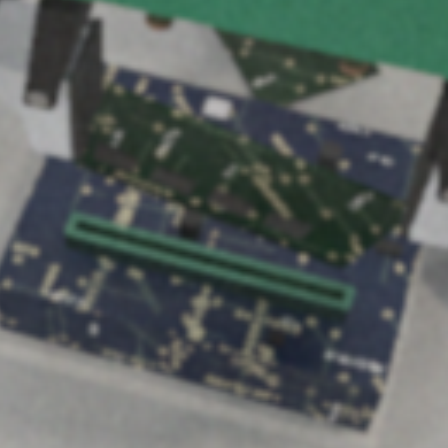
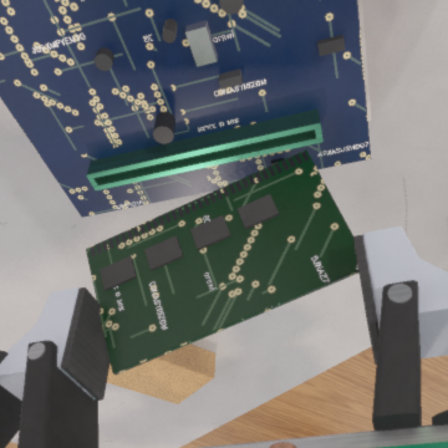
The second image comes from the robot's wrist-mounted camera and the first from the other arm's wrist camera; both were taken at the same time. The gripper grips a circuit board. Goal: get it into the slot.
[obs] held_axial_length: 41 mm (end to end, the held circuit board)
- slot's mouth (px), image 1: (208, 260)
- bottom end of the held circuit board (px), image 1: (210, 215)
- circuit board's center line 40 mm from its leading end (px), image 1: (264, 150)
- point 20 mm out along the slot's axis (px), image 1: (213, 213)
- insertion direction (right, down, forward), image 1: [-0.01, 0.46, 0.89]
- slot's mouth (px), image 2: (200, 159)
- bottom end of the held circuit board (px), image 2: (194, 201)
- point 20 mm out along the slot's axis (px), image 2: (196, 204)
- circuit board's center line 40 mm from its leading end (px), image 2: (237, 318)
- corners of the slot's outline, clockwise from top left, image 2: (93, 178), (314, 129), (316, 138), (97, 185)
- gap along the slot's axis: 18.7 mm
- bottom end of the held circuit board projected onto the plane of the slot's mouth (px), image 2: (197, 159)
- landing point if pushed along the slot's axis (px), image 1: (205, 259)

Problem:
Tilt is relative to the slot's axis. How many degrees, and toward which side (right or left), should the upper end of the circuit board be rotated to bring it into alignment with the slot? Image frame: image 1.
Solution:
14° to the left

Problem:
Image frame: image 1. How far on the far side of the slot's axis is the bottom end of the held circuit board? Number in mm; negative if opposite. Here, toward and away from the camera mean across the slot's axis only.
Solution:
0.2

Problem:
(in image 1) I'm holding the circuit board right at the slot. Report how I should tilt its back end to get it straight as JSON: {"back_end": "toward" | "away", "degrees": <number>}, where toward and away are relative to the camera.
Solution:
{"back_end": "away", "degrees": 14}

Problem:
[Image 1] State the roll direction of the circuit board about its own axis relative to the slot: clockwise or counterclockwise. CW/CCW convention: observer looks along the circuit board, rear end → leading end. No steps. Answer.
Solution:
counterclockwise

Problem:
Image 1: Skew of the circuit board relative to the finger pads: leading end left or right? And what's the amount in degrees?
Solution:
left, 16°

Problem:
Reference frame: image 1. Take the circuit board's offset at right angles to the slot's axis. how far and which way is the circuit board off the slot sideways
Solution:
0.7 mm left

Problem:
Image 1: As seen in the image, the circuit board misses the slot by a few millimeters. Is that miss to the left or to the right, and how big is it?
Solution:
To the left, 0.7 mm
